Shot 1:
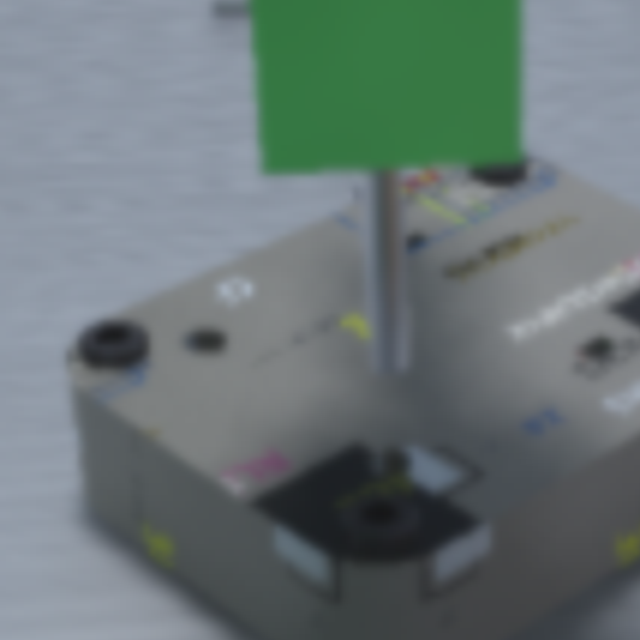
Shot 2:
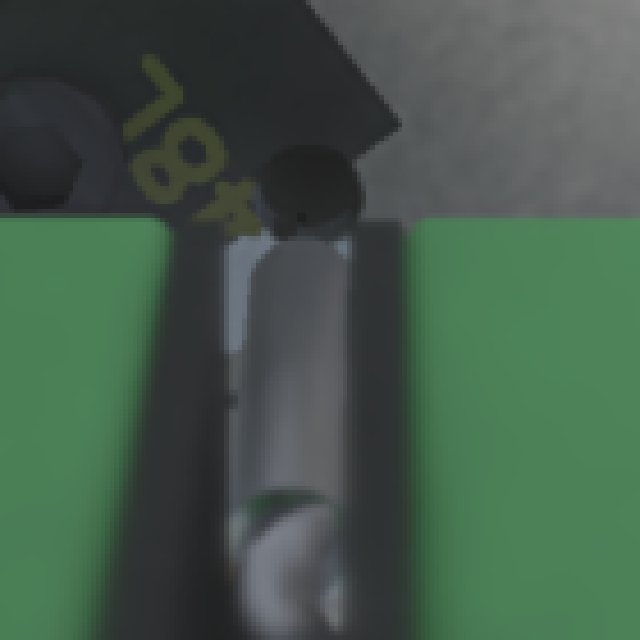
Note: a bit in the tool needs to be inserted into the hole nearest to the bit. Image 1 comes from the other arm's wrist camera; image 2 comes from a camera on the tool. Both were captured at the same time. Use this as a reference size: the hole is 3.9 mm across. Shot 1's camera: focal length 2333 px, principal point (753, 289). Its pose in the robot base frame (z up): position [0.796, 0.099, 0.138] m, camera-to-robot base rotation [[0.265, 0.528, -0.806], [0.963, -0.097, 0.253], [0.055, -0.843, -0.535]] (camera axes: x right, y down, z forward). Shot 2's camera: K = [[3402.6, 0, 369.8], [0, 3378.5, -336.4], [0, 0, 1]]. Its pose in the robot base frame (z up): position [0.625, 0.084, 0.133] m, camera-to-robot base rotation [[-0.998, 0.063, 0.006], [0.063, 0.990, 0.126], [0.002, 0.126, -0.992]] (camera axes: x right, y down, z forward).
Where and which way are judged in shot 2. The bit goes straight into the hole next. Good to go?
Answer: Yes. It's lined up and straight, so slide it straight in.
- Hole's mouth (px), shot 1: (391, 461)
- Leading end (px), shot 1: (389, 365)
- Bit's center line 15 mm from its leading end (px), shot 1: (383, 213)
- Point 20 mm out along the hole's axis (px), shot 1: (384, 267)
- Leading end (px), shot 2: (303, 286)
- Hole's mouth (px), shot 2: (308, 197)
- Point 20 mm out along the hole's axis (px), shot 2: (297, 384)
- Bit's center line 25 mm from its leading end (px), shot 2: (288, 584)
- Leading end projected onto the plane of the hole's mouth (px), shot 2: (308, 199)
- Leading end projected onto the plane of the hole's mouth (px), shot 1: (392, 461)
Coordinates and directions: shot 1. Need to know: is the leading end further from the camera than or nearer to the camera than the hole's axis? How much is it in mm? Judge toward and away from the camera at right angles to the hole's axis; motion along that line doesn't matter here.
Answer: 0 mm
